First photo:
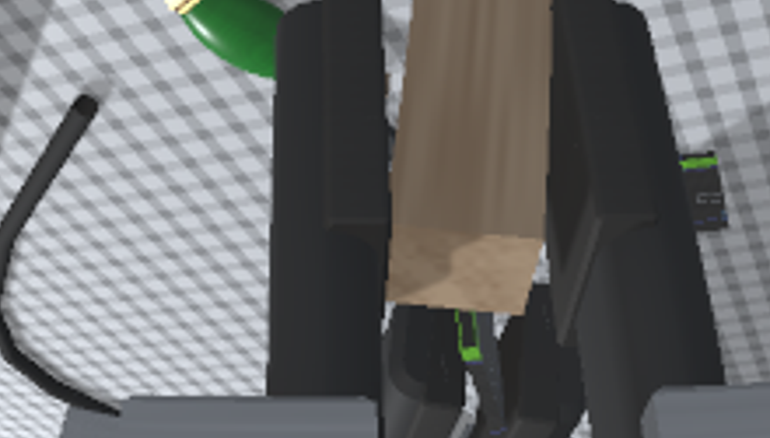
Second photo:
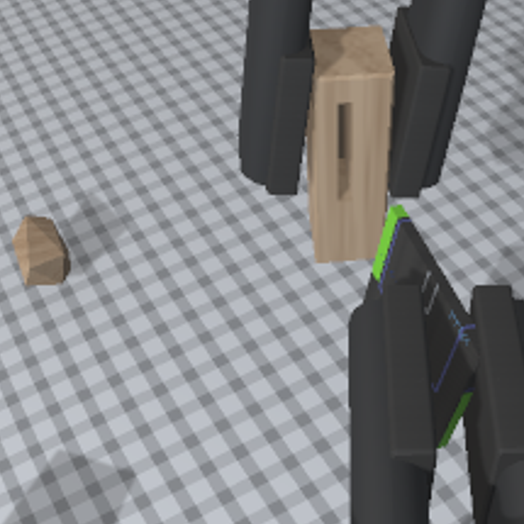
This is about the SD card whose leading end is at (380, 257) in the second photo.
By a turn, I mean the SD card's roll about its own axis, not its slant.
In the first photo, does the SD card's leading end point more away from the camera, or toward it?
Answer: Toward
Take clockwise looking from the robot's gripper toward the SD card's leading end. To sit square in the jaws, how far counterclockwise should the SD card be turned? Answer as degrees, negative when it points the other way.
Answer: 10.9
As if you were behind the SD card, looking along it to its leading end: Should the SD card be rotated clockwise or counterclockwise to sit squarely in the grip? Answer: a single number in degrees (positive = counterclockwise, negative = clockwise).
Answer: 10.9
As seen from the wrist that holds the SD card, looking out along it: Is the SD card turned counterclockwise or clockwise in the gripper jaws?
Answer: Clockwise
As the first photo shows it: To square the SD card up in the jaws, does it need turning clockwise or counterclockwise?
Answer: Clockwise
